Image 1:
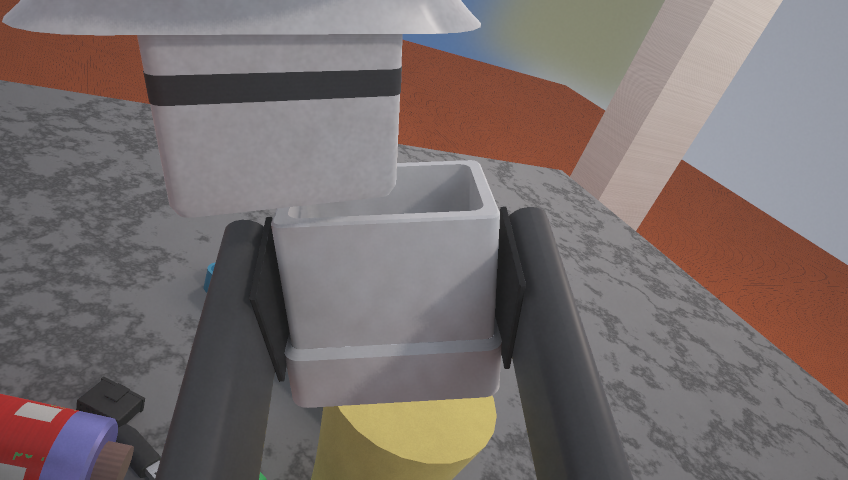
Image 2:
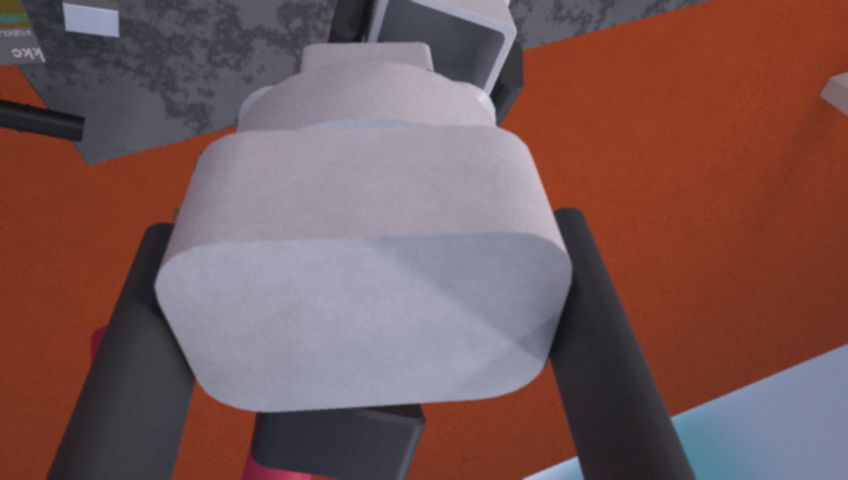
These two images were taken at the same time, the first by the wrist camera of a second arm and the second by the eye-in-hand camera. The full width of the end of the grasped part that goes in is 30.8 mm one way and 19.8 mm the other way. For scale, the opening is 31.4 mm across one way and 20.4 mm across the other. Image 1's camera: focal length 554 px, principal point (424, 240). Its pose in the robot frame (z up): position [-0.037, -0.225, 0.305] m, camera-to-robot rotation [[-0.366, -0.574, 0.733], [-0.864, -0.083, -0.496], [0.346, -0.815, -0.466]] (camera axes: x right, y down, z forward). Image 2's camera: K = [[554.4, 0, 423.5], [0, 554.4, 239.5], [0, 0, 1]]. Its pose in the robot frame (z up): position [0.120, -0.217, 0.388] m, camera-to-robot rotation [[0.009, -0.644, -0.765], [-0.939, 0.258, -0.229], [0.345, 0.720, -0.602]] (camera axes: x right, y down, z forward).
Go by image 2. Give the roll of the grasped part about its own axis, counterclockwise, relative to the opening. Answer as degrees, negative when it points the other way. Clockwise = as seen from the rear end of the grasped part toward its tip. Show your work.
Across its tip, its midline runs from (311, 79) to (425, 76)
Matched to the opening, that would run from (311, 63) to (422, 92)
So it's rolled about 18° counterclockwise
Answer: +18

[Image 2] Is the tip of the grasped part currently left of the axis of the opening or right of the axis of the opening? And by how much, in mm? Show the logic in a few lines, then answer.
Tip at (368, 78), opening at (436, 52)
Gap along the axis ≈ 6.5 mm
Pushed straight in, it lands at (370, 67)
Its miss has a component of 66.0 px left
Scale that way ≈ 3.78 px/mm
Offset = 66.0 / 3.78 = 17.5 mm
Answer: 17.5 mm left

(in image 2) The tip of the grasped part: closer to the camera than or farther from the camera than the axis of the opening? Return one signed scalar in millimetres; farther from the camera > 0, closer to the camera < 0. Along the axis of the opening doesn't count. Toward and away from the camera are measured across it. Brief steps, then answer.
Image 2: tip at (368, 78), opening at (436, 52)
Image 1: tip at (281, 178), opening at (386, 188)
Let g be the gap along the axis, d the offset away from image 2's camera, and s the offset to the right in image 2
s ≈ -17.4 mm
In image 2 it looks 4.8 mm out along the axis: 0.38 g + 0.91 d + 0.14 s = 4.8
In image 1 it looks 2.3 mm out along the axis: 0.92 g - 0.39 d + 0.09 s = 2.3
Solving: g = 6.4 mm, d = 5.3 mm
Answer: +5.3

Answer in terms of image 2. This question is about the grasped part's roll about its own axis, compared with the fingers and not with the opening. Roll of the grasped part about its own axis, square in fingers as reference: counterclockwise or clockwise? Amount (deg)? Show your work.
Across its tip, its midline runs from (311, 79) to (425, 76)
Square in the fingers, that would run from (311, 79) to (425, 76)
So it's rolled about 0°
Answer: 0°

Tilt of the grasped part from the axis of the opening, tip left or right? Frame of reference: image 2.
Left

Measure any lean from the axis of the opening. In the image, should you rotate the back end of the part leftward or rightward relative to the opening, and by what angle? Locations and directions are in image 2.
Leftward, 4°

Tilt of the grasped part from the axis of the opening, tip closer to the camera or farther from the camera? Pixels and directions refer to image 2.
Closer
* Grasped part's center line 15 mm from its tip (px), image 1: (274, 79)
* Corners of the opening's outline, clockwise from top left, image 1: (303, 170), (468, 163), (485, 210), (285, 219)
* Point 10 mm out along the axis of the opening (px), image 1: (383, 132)
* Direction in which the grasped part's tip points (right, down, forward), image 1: [-0.07, 0.86, 0.51]
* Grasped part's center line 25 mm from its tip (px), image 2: (369, 132)
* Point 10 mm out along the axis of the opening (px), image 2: (438, 68)
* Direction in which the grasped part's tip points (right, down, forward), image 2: [-0.08, -0.70, 0.71]
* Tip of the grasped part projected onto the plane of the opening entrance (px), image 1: (287, 217)

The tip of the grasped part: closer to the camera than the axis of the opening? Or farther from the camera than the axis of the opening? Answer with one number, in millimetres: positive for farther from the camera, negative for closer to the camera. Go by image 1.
-7.7
